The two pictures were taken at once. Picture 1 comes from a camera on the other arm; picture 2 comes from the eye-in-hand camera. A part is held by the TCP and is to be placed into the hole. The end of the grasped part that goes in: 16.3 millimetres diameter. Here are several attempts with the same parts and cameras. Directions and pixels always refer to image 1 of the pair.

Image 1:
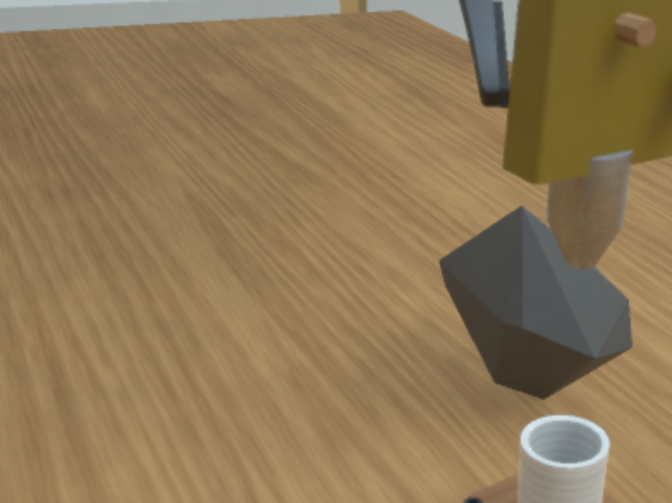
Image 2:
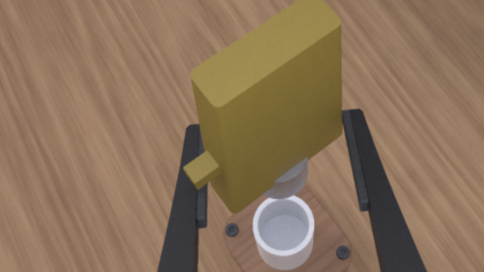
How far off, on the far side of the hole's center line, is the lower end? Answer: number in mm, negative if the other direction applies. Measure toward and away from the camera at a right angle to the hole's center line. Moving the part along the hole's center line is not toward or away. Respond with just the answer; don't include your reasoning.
-0.5
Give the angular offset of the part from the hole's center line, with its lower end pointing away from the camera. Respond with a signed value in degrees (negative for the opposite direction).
0
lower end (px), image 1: x=581, y=262
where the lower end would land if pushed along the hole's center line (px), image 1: x=564, y=441

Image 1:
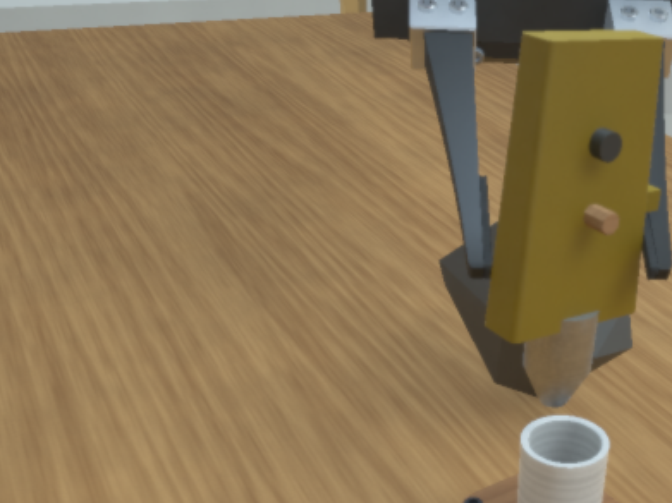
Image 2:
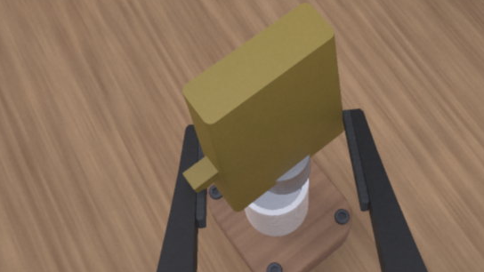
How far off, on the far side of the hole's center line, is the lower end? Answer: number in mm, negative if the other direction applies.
1.6
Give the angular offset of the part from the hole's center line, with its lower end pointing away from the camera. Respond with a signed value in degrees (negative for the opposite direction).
-4
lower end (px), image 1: x=552, y=400
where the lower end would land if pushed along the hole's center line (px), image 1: x=550, y=435

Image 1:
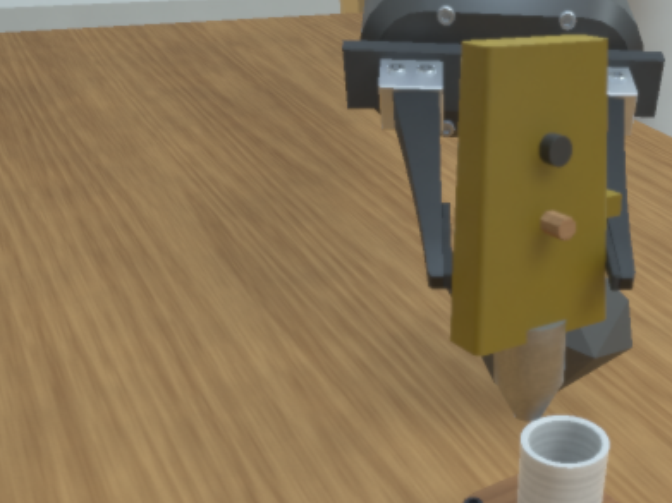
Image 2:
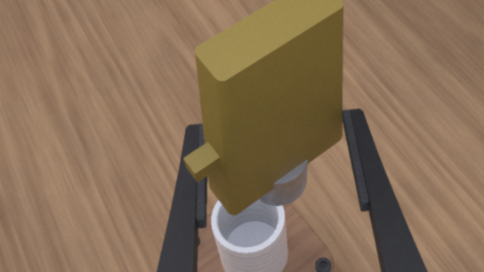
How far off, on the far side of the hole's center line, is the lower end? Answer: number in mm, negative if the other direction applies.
-4.0
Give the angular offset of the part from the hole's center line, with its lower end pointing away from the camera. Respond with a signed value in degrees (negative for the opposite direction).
-6
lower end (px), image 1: x=528, y=414
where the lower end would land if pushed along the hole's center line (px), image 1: x=526, y=446

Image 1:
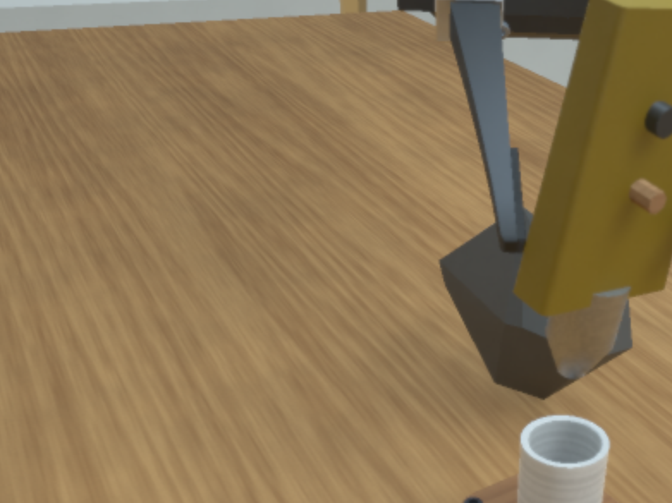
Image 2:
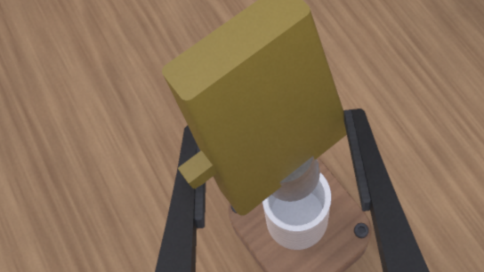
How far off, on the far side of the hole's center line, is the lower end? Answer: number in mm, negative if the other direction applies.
2.1
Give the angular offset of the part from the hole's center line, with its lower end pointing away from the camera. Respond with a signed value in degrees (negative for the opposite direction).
2
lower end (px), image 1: x=570, y=370
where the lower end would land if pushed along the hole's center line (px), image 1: x=564, y=435

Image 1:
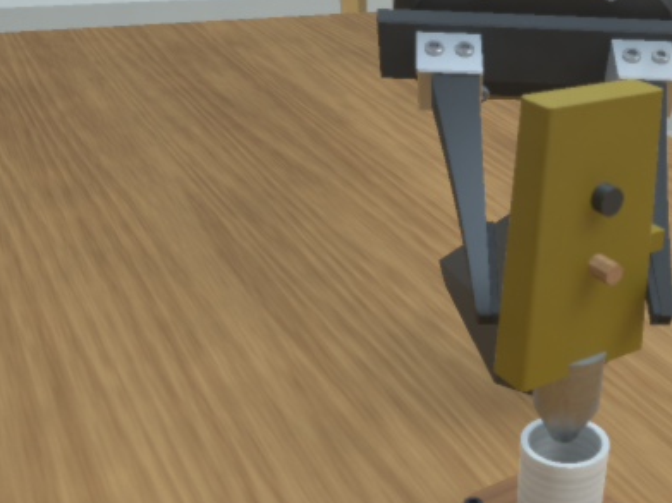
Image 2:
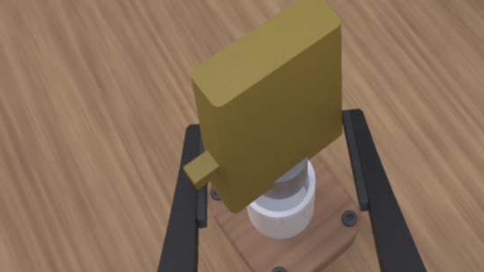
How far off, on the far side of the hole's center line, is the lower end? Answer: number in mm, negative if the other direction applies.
0.8
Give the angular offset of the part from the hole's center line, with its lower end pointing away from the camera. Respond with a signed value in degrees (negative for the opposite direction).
0
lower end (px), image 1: x=563, y=434
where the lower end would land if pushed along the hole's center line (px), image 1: x=562, y=438
